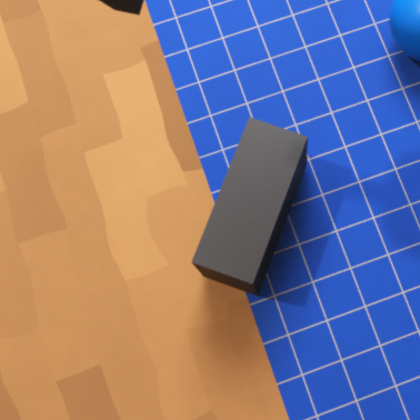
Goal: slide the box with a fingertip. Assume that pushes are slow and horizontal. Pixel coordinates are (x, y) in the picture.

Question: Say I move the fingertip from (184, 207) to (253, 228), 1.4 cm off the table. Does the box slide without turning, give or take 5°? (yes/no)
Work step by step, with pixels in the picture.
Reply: In the picture, it goes mostly right.
The center of mass is at (253, 209). Projected to the push's height, it's at (254, 213).
The push's line passes below the center of mass.
Pushing right, below the center of mass, turns it counterclockwise.
Answer: no
